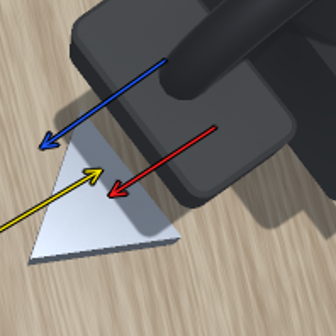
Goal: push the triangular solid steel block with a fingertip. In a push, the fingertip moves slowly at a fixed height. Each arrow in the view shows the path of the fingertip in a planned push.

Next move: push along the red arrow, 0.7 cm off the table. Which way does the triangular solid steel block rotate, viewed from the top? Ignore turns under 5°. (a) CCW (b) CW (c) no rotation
c
